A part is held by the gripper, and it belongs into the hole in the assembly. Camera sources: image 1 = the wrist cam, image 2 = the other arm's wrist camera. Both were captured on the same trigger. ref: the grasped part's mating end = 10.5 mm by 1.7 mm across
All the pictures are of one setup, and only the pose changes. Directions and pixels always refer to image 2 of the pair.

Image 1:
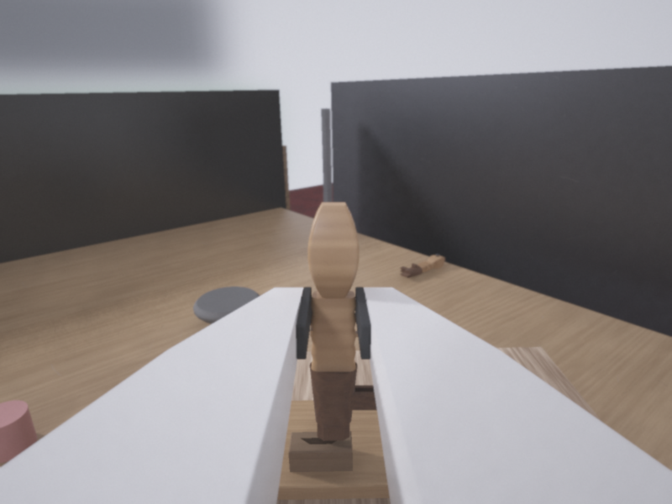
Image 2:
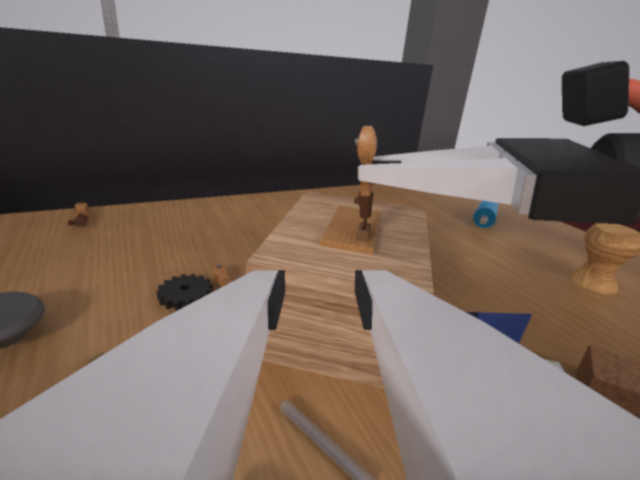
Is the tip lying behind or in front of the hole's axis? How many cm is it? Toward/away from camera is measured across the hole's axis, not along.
0.41 cm behind
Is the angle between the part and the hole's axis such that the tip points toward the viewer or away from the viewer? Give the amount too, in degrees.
1.6 degrees toward
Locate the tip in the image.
(365,224)
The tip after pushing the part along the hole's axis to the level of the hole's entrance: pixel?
(365,225)

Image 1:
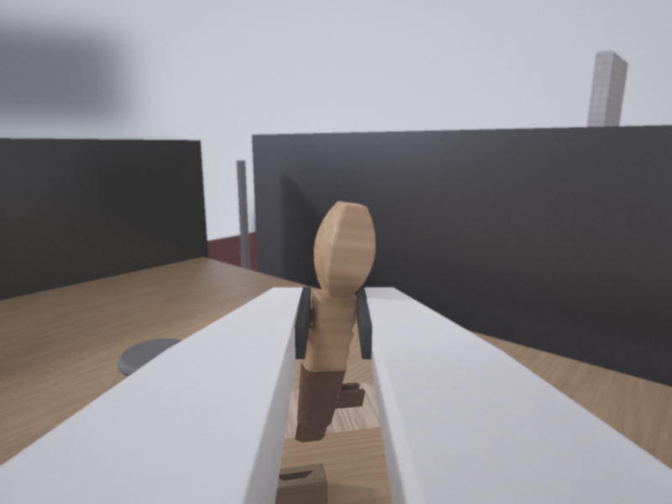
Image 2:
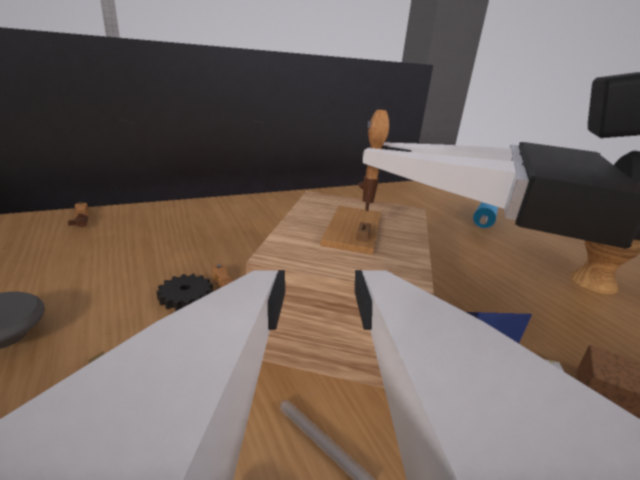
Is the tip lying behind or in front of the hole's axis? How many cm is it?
0.56 cm behind
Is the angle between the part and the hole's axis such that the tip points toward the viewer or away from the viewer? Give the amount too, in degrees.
9.7 degrees toward
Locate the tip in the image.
(366,210)
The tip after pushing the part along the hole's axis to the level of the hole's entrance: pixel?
(364,224)

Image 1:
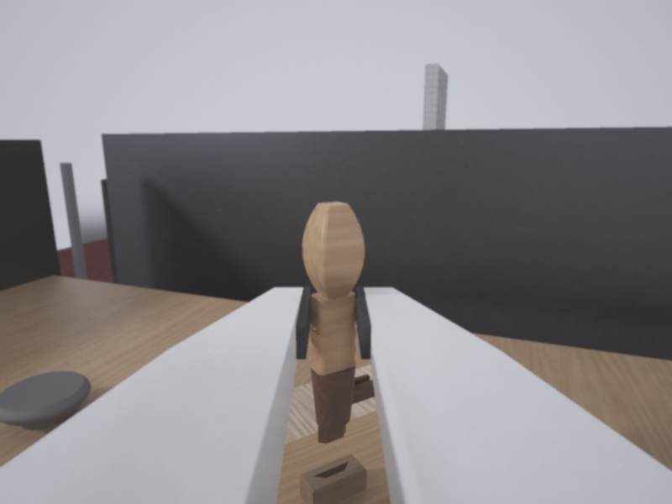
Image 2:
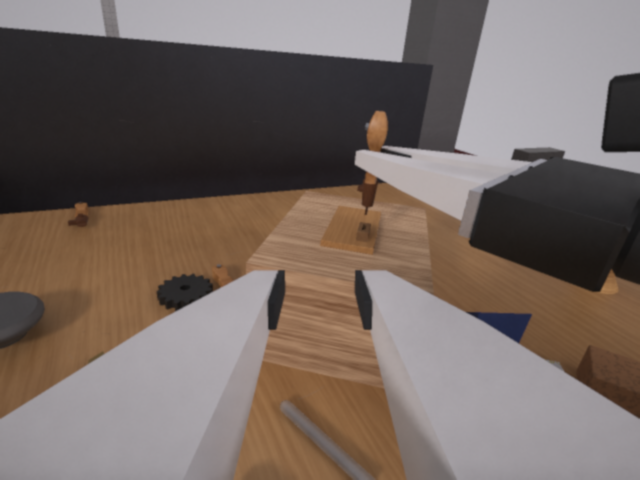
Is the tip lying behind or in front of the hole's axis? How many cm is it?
0.02 cm behind
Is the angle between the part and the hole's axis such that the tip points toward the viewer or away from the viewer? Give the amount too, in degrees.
0.1 degrees away
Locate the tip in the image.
(366,213)
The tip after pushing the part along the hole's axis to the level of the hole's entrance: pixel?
(364,227)

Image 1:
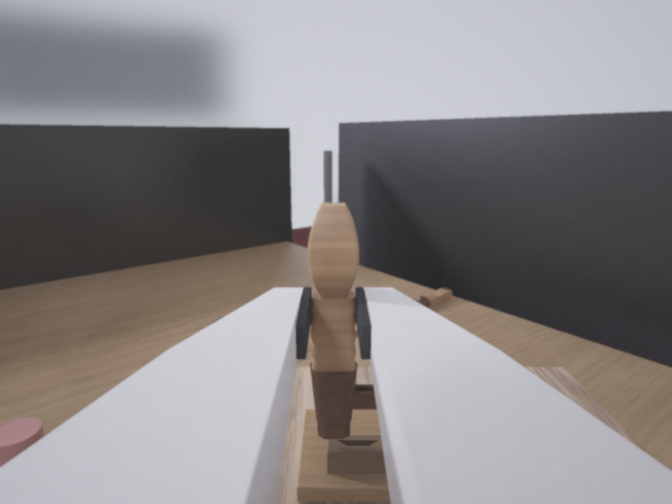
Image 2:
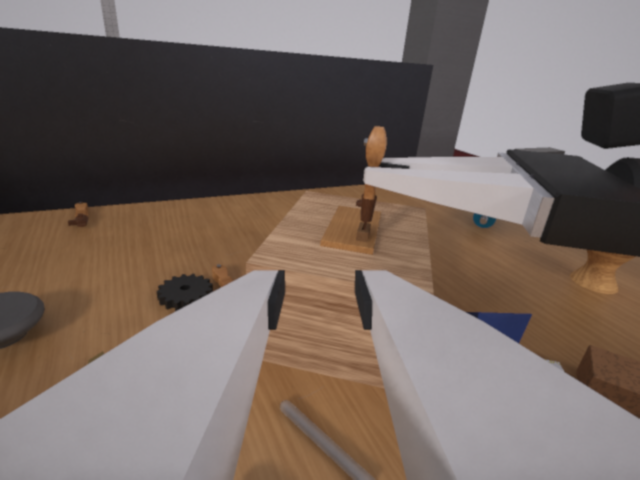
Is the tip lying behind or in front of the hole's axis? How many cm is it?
0.79 cm in front
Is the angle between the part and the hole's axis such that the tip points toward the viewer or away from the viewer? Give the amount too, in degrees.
0.2 degrees away
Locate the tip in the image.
(364,227)
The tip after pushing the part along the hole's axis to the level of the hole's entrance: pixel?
(364,231)

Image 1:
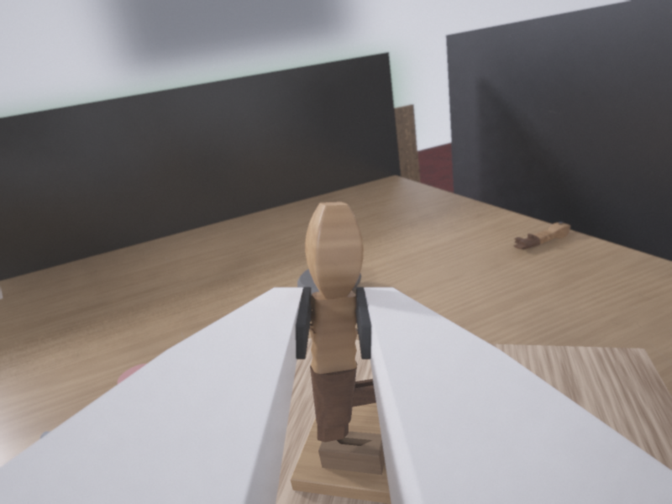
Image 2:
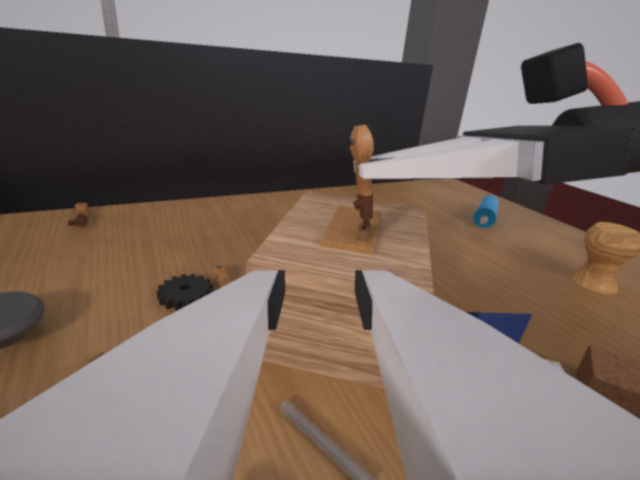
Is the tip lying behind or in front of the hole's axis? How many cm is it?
0.49 cm in front
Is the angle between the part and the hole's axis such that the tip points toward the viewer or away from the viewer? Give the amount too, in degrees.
6.5 degrees toward
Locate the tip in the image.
(367,226)
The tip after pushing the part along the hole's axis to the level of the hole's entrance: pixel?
(366,230)
